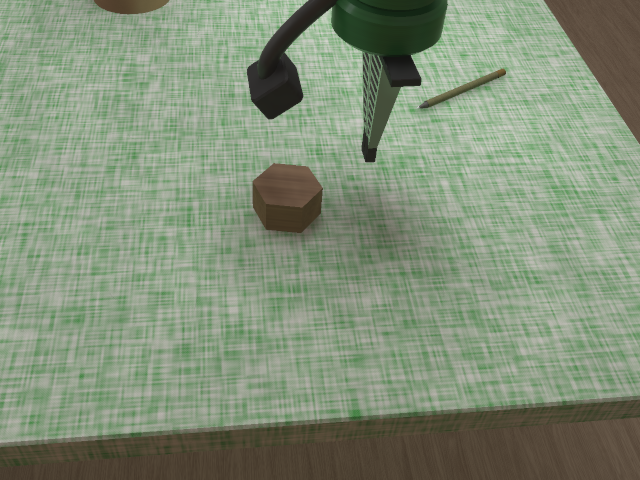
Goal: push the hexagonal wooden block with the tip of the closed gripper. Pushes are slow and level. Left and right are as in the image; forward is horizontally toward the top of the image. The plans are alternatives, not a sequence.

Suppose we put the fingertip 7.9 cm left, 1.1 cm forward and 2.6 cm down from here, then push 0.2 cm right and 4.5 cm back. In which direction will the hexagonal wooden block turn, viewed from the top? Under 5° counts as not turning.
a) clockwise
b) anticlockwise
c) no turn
b

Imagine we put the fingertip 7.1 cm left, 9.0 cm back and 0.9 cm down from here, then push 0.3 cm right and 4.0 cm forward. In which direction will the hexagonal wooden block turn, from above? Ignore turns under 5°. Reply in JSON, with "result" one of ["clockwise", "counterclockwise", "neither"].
{"result": "neither"}
